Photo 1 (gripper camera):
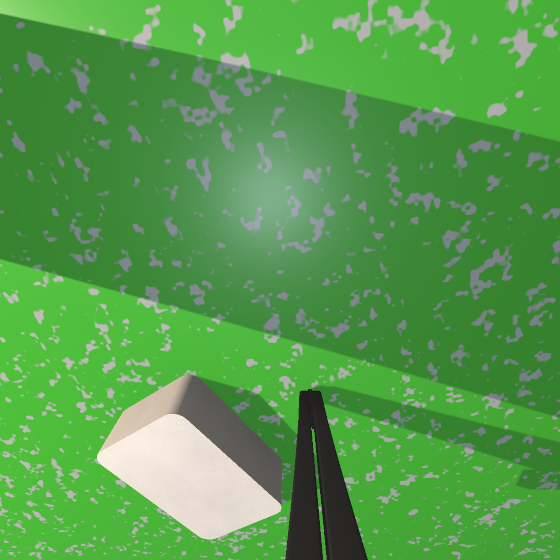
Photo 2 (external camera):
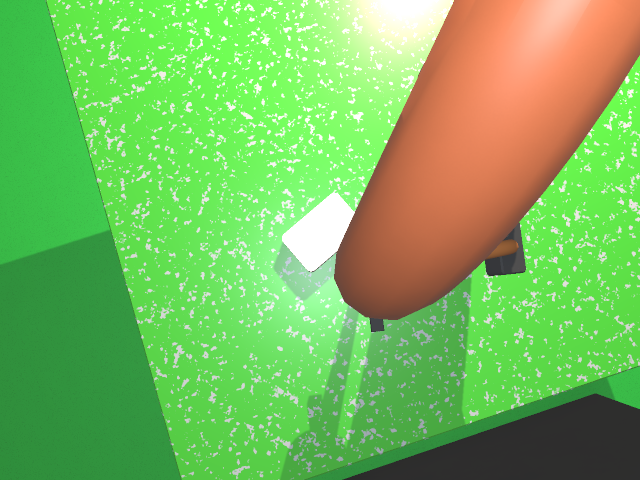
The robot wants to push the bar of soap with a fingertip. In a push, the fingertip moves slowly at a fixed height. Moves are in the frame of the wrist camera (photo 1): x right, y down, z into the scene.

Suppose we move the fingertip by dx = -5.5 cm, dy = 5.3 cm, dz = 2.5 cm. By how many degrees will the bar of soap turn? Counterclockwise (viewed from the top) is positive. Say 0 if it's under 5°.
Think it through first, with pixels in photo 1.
The push goes from (309, 396) to (215, 467).
In photo 1, it goes mostly left.
The center of mass is at (199, 461). Projected to the push's height, it's at (202, 448).
The push's line passes below the center of mass.
Pushing left, below the center of mass, turns it clockwise.
Answer: -37
